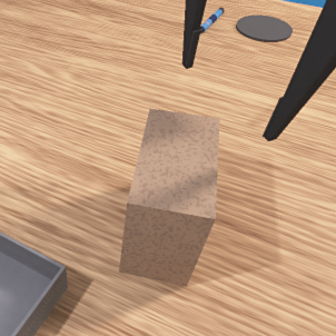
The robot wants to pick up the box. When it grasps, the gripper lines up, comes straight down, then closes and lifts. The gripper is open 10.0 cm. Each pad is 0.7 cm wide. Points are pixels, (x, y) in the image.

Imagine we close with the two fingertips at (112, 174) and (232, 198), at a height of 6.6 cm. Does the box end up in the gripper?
Yes
